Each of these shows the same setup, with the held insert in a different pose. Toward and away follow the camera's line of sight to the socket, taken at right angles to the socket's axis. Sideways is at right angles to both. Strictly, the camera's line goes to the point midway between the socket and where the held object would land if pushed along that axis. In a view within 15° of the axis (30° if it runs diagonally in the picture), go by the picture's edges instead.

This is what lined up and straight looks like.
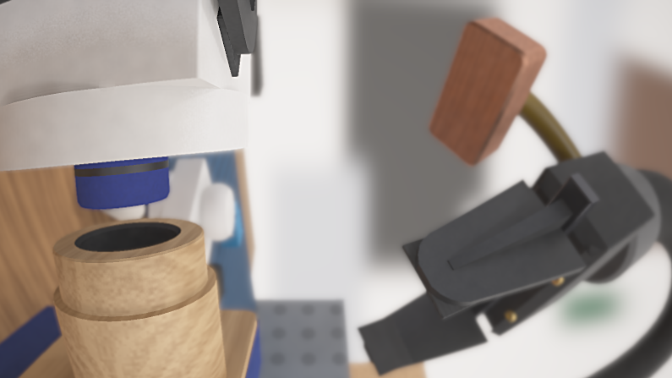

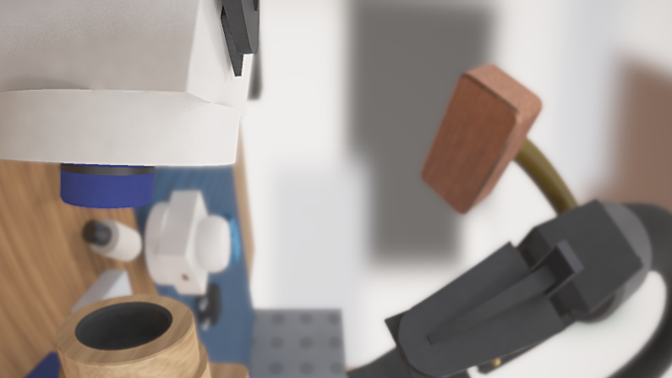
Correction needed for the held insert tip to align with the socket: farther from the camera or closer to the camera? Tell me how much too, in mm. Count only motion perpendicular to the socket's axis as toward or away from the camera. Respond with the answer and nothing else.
1 mm closer
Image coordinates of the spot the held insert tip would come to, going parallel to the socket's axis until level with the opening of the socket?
[124, 321]
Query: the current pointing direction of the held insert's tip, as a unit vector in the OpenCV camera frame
[-0.12, 0.97, 0.21]

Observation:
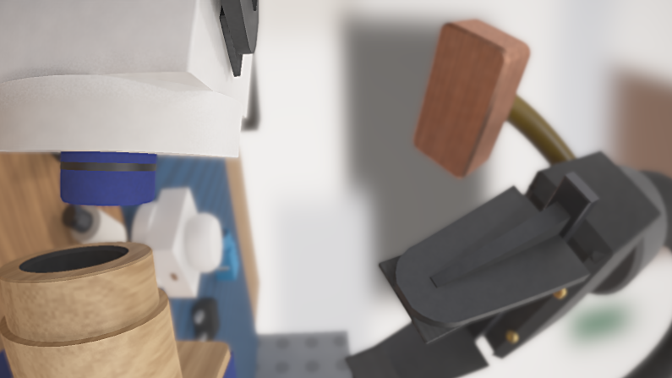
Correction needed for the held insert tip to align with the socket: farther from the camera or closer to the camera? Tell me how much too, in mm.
1 mm closer
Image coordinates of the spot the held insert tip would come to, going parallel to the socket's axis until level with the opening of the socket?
[112, 250]
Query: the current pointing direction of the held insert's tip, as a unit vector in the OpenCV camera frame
[-0.08, 0.98, 0.16]

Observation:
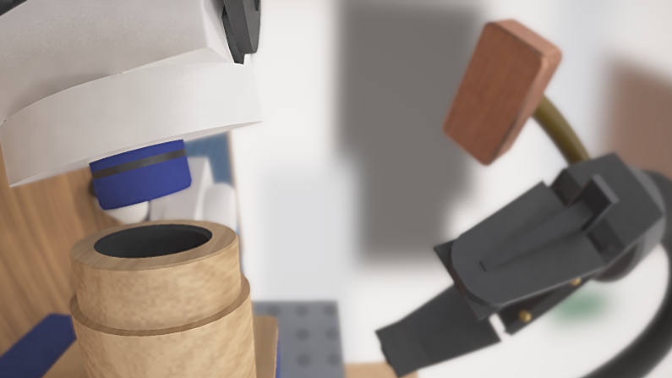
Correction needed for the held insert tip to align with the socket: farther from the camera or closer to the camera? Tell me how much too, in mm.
7 mm closer
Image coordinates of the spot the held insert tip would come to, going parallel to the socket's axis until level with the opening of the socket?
[149, 230]
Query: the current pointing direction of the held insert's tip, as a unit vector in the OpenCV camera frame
[0.18, 0.95, 0.26]
